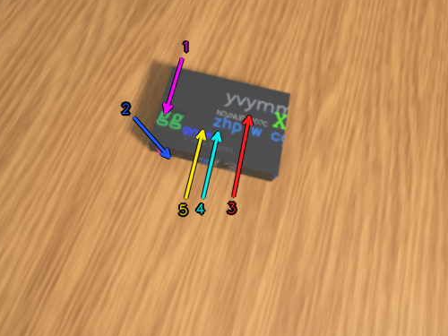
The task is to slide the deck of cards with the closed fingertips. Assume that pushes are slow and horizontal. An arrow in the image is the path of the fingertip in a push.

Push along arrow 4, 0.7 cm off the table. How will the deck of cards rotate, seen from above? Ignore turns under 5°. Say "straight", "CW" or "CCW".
straight
